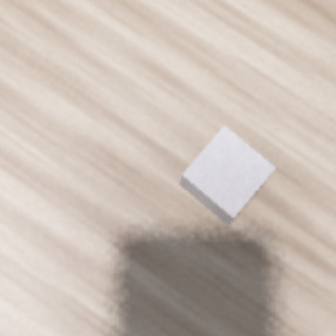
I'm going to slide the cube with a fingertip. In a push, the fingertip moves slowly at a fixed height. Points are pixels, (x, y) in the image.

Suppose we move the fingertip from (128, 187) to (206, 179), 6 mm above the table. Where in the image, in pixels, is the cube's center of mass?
(225, 176)

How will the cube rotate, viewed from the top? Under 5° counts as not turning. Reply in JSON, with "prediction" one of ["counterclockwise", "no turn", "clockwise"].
{"prediction": "no turn"}
